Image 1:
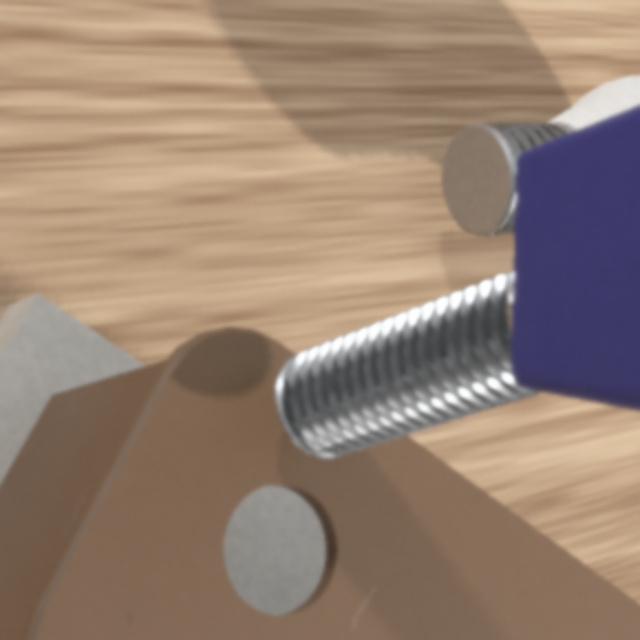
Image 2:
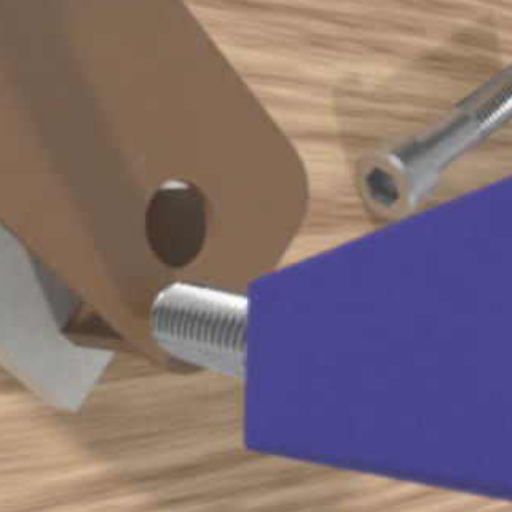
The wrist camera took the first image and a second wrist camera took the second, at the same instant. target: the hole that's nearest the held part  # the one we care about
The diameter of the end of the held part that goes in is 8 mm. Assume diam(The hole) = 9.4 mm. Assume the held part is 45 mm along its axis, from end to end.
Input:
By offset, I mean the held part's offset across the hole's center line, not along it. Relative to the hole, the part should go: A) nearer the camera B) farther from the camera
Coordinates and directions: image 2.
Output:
B
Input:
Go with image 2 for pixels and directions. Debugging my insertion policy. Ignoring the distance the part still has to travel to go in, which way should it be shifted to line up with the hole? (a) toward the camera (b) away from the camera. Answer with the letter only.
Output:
b
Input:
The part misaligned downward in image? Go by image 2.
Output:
Yes
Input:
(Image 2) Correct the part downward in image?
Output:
No
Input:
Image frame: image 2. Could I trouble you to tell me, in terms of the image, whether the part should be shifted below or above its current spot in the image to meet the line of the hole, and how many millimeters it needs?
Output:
Above, 10 mm
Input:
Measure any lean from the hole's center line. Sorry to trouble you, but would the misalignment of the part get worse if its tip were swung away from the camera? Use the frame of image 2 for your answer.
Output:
Yes
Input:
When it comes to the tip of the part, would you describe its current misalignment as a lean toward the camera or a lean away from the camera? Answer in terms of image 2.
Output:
Away
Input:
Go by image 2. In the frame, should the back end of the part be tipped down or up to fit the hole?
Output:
up
